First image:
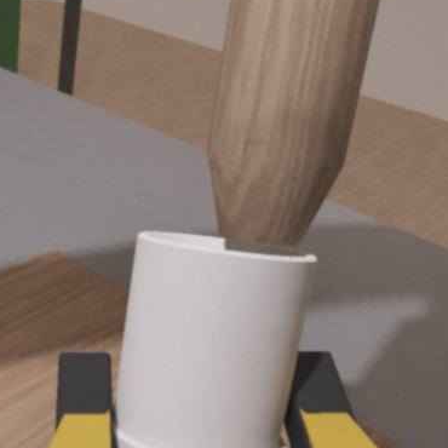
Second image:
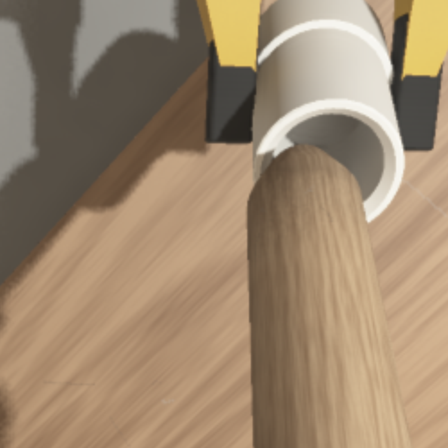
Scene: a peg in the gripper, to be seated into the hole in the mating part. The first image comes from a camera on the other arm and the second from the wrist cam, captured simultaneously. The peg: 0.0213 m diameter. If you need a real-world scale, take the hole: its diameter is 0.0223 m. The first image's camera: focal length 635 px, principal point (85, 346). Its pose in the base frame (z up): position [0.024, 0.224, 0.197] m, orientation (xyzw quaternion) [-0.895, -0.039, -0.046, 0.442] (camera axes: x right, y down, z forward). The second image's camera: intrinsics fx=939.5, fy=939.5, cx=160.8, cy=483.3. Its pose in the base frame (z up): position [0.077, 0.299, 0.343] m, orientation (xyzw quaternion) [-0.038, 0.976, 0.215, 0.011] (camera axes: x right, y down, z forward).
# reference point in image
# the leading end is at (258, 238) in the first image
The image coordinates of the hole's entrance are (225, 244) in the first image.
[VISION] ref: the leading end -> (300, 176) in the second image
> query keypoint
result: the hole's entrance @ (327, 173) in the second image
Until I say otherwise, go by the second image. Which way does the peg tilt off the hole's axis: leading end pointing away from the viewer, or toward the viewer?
Away
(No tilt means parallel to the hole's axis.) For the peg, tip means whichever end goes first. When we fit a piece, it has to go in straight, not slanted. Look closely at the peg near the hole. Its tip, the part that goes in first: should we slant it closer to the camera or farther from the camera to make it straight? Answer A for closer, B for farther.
A
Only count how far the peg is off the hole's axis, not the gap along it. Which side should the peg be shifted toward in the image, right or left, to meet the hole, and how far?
Right, 5 mm
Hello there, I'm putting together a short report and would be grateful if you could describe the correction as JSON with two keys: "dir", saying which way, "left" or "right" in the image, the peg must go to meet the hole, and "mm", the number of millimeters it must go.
{"dir": "right", "mm": 5}
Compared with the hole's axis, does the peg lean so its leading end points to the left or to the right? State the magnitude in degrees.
Left, 1°
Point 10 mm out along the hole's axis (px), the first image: (236, 182)
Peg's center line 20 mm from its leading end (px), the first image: (282, 111)
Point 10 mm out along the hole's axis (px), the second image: (330, 200)
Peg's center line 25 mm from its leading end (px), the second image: (308, 244)
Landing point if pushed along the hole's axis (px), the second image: (300, 172)
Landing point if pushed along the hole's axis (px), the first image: (257, 247)
